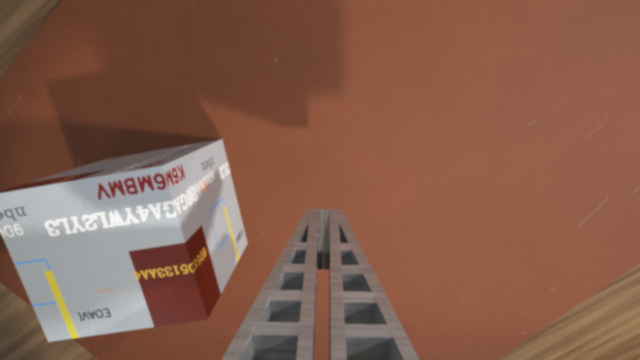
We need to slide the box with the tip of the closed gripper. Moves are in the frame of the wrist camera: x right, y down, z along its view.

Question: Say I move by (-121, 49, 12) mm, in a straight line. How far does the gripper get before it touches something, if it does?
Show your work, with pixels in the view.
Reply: Path of the gripper's tip: (324, 217) to (42, 328)
Height above the table: 60 mm to 63 mm
After 43 mm, a finger hits the box at (197, 286).
Answer: About 43 mm
